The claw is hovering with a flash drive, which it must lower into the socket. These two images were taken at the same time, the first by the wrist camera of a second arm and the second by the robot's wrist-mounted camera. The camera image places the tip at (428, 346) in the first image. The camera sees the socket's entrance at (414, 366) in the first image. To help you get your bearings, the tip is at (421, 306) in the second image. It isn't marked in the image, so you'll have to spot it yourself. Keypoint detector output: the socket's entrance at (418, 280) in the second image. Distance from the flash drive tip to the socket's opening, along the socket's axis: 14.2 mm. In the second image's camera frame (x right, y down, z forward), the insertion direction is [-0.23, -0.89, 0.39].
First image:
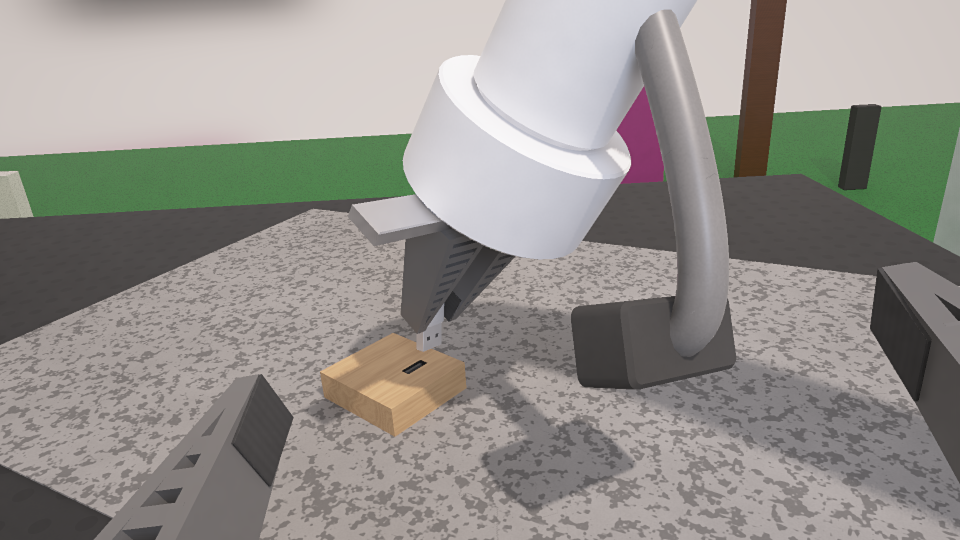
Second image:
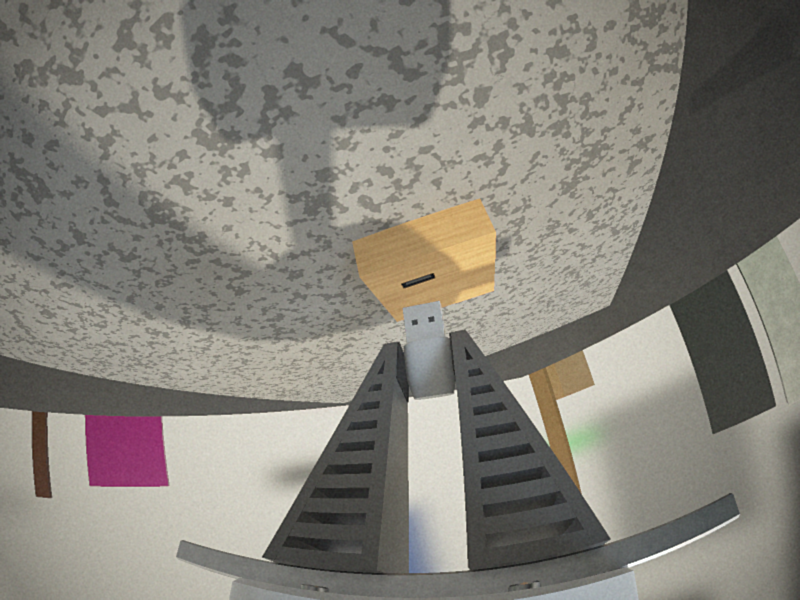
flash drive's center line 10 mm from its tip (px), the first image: (429, 326)
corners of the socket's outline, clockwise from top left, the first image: (401, 370), (420, 359), (427, 362), (408, 374)
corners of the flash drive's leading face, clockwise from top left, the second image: (402, 307), (439, 300), (441, 305), (405, 311)
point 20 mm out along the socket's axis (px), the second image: (433, 331)
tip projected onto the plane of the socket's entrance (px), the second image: (410, 268)
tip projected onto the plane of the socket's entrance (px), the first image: (431, 373)
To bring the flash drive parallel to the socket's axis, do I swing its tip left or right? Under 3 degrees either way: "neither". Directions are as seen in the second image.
left
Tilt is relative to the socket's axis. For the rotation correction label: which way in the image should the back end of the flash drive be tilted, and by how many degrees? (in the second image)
Right, 8°
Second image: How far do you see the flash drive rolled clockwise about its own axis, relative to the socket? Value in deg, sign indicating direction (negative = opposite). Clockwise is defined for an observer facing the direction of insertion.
0
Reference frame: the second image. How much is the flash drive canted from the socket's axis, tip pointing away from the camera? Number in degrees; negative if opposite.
0
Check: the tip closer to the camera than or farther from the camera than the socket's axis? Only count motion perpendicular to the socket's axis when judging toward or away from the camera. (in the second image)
closer
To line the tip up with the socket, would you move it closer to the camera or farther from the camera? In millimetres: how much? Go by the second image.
farther, 10.8 mm
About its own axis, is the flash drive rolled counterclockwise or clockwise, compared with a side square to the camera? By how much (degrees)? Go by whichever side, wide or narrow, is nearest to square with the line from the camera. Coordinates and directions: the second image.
counterclockwise, 8 degrees
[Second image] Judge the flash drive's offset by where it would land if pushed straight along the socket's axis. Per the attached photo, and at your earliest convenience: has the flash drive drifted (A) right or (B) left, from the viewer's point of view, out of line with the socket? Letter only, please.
B
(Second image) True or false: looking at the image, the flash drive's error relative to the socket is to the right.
False
